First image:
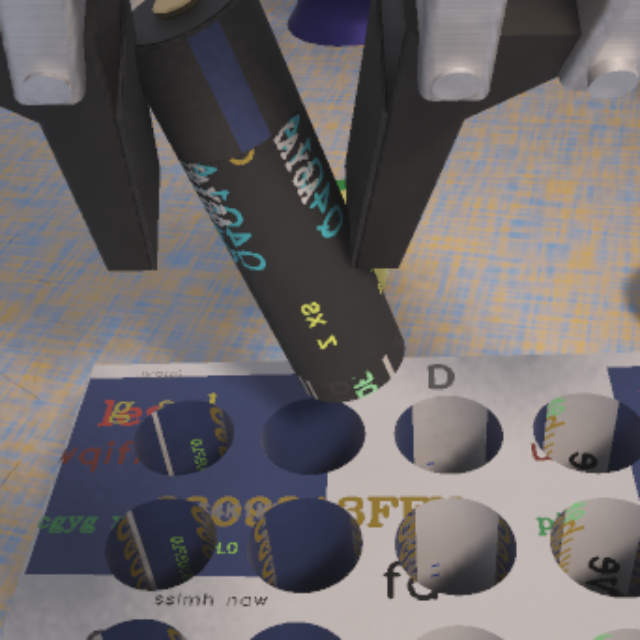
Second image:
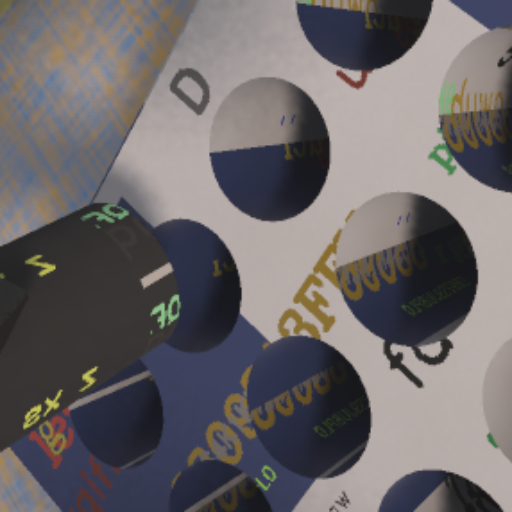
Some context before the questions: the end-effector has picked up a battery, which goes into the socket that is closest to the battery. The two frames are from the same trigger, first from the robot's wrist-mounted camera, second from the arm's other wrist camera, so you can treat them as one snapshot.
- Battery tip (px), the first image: x=351, y=361
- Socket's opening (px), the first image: x=312, y=434
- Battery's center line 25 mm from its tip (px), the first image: x=297, y=248
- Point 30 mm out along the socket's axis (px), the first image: x=296, y=305
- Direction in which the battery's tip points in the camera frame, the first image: [0.39, 0.68, 0.63]
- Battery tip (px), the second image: x=123, y=274
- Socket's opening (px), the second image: x=185, y=286
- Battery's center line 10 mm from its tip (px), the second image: x=57, y=312
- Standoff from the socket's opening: 18.9 mm
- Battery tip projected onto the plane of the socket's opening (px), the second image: x=219, y=248
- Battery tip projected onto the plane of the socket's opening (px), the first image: x=358, y=440

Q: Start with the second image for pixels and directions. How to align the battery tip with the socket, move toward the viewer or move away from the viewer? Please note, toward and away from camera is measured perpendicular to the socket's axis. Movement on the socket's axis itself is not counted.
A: Away

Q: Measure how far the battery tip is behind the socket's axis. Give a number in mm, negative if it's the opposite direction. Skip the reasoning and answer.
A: -7.4

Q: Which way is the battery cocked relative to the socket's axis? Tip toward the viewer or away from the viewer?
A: Toward

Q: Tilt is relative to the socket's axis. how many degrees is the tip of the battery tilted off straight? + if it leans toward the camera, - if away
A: +10°
